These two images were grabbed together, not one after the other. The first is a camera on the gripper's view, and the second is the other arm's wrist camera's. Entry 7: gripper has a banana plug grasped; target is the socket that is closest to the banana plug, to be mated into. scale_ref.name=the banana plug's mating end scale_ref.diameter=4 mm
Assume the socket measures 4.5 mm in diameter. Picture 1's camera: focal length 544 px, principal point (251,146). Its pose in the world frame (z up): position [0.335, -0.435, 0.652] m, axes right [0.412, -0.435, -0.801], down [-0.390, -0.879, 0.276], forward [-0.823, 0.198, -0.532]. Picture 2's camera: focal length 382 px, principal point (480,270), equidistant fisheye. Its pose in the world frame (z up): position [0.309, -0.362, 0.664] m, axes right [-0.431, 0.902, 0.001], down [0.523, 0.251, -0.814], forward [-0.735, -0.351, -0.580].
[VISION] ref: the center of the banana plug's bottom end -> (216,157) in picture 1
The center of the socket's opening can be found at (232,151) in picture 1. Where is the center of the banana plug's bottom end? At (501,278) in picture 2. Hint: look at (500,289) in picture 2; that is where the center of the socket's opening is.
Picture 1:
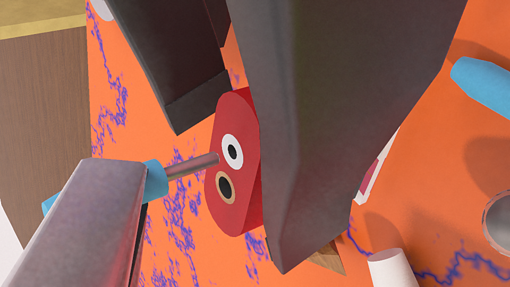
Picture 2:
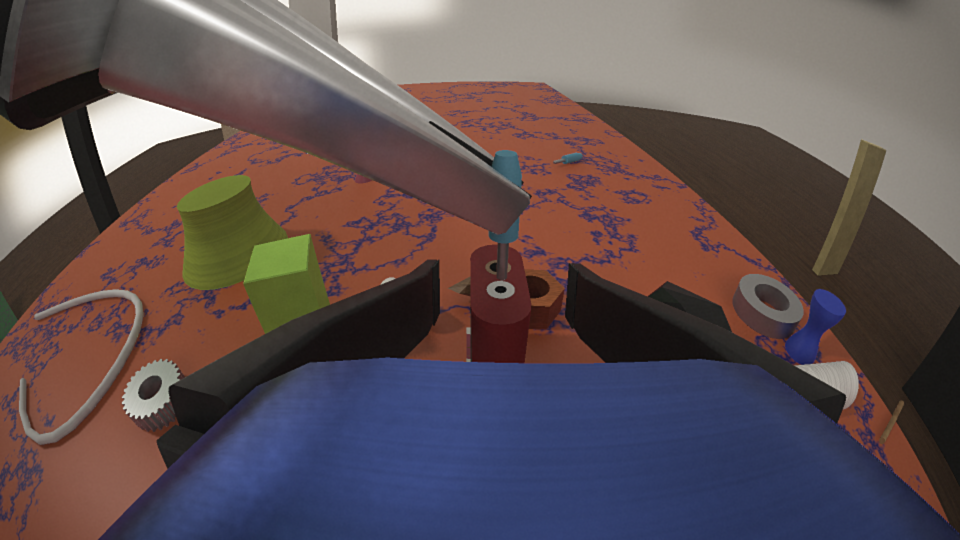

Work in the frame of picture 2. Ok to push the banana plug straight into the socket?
Yes. It's lined up and straight, so slide it straight in.

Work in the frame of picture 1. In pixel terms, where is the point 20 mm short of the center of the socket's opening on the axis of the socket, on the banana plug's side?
(169,173)

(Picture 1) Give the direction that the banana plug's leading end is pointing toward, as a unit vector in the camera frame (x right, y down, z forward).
[0.80, -0.28, 0.53]

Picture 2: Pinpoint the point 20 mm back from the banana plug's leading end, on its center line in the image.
(503,230)

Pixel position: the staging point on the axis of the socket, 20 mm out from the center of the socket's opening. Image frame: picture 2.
(502,243)

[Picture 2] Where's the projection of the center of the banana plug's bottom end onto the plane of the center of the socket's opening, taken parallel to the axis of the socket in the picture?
(501,288)

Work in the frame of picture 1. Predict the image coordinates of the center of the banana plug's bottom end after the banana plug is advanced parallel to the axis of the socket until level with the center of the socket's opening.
(231,152)

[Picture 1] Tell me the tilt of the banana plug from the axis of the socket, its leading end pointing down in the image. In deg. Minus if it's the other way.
0.0
